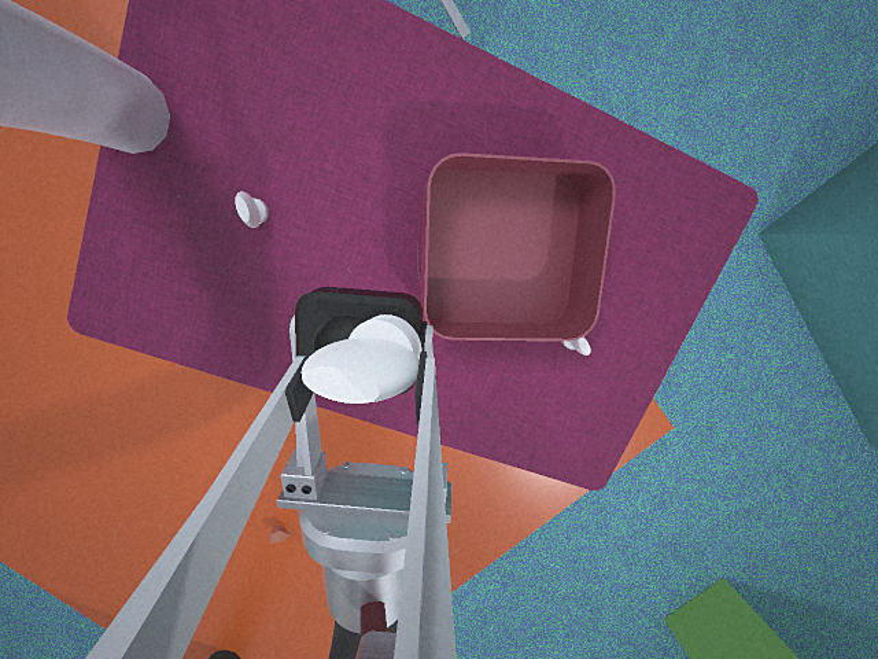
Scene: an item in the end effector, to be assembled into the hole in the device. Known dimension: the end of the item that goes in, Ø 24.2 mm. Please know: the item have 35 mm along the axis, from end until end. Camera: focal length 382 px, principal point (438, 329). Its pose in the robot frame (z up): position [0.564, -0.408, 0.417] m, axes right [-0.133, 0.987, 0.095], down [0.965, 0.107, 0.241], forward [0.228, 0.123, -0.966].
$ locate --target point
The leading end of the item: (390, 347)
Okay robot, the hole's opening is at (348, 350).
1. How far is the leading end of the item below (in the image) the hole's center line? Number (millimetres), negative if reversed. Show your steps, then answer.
Leading end at (390, 347), hole at (348, 350)
Gap along the axis ≈ 10.4 mm
Pushed straight in, it lands at (394, 339)
Its miss has a component of 11.8 px up in the image
Scale that way ≈ 2.51 px/mm
Offset = 11.8 / 2.51 = 4.7 mm
Answer: -4.7
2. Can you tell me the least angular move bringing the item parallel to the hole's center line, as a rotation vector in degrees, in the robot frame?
[-14, -2, 0]
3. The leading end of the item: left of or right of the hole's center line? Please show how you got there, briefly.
Leading end at (390, 347), hole at (348, 350)
Gap along the axis ≈ 10.4 mm
Pushed straight in, it lands at (394, 339)
Its miss has a component of 46.8 px right
Scale that way ≈ 2.6 px/mm
Offset = 46.8 / 2.6 = 18.0 mm
Answer: Right
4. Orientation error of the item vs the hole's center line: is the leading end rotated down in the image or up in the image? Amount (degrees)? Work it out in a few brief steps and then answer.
Leading end at (390, 347)
30 mm back along its center line: (348, 378)
If it were straight, that would be at (373, 379)
The difference has a component of 0.5 px down in the image
At about 3.36 px/mm, that's 0.5 / 3.36 = 0.1 mm
Its tail end leans asin(0.1 / 30) = 0° that way
Answer: 0°
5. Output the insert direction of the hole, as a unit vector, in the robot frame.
[-0.03, 0.12, -0.99]
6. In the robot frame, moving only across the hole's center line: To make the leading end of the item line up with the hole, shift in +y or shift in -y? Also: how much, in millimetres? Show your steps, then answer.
Move right ≈ -18.0 mm, along [-0.13, 0.98, 0.13]
Move down in the image ≈ 4.7 mm, along [0.99, 0.13, -0.01]
y: -18.0 × 0.98 + 4.7 × 0.13 = -17.0 mm
Answer: -y, 17.0 mm
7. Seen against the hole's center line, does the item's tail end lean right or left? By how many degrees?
Left, 14°
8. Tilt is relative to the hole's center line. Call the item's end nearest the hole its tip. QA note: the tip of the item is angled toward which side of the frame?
Right
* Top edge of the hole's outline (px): (346, 316)
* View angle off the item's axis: 29°
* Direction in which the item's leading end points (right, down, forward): [0.27, -0.25, 0.93]
